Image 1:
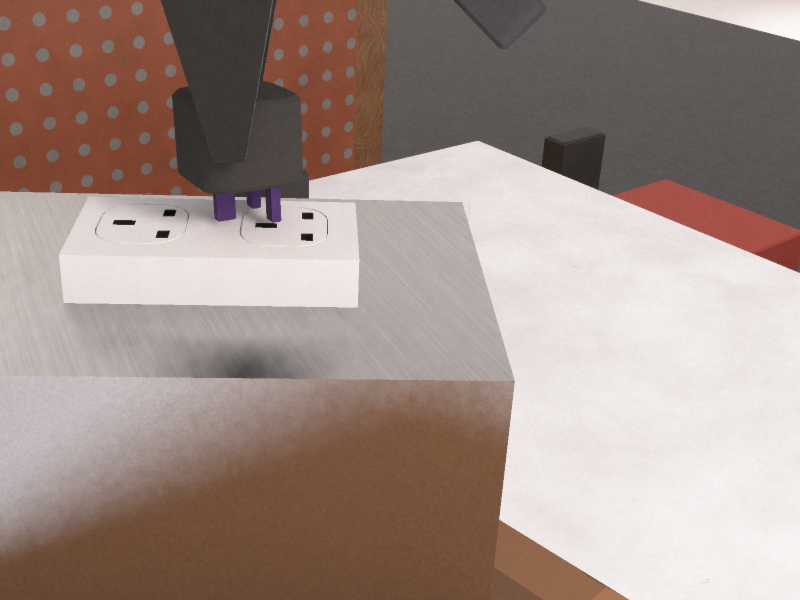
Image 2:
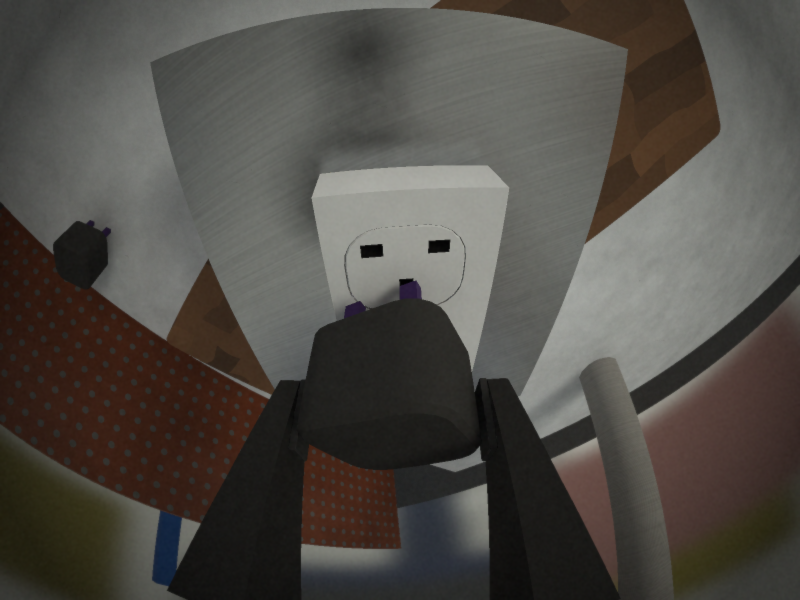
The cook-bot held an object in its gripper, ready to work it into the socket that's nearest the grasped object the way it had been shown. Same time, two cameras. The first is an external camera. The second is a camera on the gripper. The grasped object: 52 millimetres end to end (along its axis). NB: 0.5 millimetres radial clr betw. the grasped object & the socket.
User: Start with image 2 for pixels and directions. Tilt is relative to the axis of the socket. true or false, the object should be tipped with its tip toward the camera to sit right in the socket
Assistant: false

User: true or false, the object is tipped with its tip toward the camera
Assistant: true

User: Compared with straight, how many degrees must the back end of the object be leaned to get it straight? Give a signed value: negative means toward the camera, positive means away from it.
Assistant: -2°

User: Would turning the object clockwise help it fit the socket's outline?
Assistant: Yes.

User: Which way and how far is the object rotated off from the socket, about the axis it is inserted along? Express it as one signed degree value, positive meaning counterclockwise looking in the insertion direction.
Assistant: +25°

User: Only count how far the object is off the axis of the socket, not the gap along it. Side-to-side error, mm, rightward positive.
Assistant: -6 mm

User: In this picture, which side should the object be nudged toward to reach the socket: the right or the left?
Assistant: It should be nudged toward the right.

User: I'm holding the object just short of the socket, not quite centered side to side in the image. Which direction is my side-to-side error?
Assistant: Leftward.

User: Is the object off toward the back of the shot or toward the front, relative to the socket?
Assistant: Toward the back

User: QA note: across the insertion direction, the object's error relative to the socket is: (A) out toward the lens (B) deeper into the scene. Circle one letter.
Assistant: B

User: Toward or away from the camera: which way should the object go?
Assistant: Toward the camera

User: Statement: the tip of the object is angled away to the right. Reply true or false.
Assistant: true
